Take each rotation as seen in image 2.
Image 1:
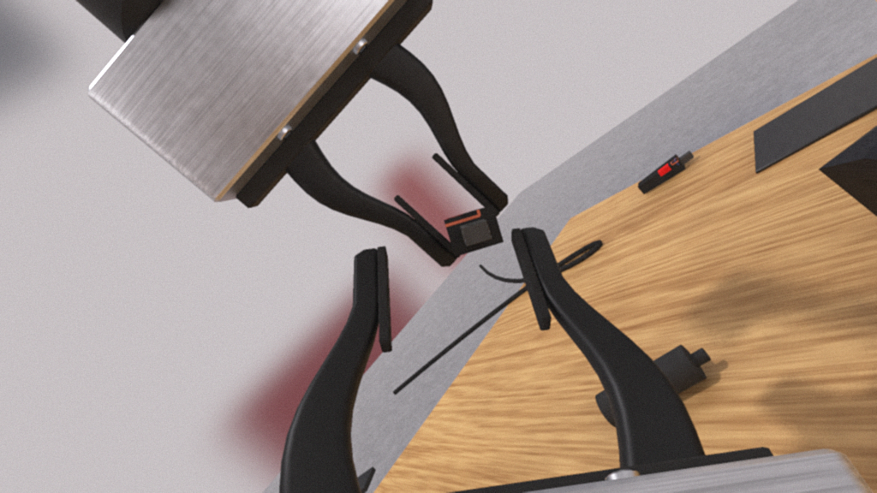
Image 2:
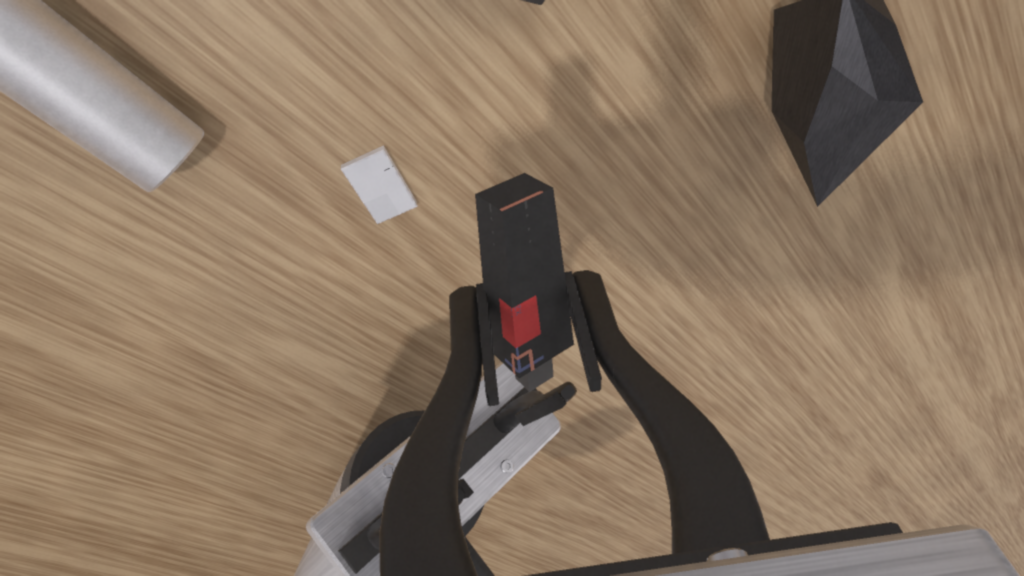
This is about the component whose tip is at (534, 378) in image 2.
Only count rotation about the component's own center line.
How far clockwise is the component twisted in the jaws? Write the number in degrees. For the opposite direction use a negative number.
-30
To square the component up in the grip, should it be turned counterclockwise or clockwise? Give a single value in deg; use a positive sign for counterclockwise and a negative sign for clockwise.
-30
